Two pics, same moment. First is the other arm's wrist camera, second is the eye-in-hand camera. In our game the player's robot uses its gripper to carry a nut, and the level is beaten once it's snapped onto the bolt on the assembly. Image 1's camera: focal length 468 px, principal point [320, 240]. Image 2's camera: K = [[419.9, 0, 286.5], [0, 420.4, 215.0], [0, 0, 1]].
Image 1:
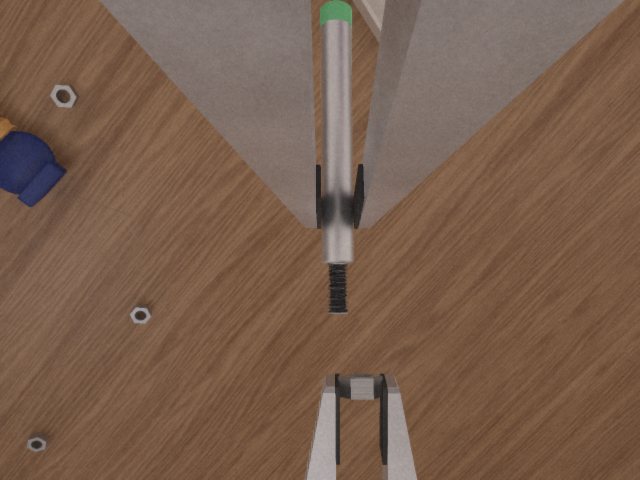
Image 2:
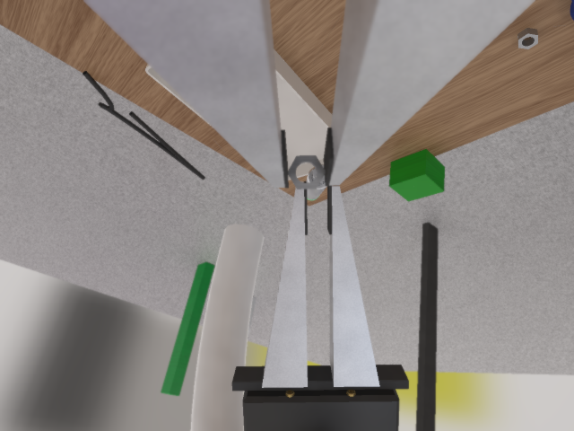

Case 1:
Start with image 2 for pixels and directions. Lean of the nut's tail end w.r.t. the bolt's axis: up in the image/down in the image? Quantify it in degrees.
Down, 5 degrees
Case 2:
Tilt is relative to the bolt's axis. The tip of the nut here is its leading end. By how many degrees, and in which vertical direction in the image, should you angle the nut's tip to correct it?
5° down
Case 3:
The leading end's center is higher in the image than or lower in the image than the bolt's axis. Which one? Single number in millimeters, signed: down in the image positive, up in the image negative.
3
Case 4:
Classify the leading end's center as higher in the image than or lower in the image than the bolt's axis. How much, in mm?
Lower, 3 mm
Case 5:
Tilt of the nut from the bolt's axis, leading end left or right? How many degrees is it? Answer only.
0 degrees
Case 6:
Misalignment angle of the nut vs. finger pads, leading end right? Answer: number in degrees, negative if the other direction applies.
0
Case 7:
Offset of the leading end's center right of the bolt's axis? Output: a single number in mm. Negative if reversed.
-7
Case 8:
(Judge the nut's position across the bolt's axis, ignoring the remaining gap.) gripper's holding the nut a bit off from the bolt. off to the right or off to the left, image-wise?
to the left
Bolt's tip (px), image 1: [338, 313]
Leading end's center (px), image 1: [360, 375]
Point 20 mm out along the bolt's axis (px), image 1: [338, 372]
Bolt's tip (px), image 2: [321, 173]
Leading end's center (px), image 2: [306, 173]
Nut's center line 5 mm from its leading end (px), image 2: [306, 172]
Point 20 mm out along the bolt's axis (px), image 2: [324, 166]
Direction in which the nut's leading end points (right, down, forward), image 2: [0.02, -0.06, 1.00]
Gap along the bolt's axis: 21 mm
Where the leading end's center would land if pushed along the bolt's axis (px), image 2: [304, 178]
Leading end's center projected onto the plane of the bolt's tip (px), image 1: [359, 313]
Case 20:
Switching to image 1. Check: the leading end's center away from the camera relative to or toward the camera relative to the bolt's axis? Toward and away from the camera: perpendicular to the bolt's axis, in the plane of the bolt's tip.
Toward
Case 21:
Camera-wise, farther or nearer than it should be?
Nearer
